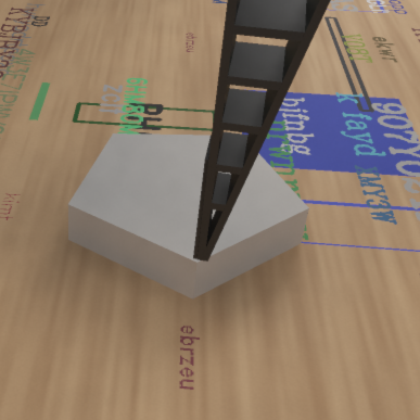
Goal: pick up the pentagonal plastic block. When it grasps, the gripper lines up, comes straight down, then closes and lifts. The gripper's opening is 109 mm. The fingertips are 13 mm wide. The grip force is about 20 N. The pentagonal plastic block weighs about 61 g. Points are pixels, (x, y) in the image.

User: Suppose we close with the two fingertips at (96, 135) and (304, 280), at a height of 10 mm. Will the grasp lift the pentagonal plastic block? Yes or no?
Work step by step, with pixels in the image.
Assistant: Way in: clear.
The fingers overlap it by 5 mm from their tips.
Width at the pads: 77 mm
Once gripped, the pads press on it head-on.
Weight: about 61 g
Center of mass: (183, 201), 4 mm horizontally from the middle of where it's gripped
The pads can hold that.
Answer: Yes
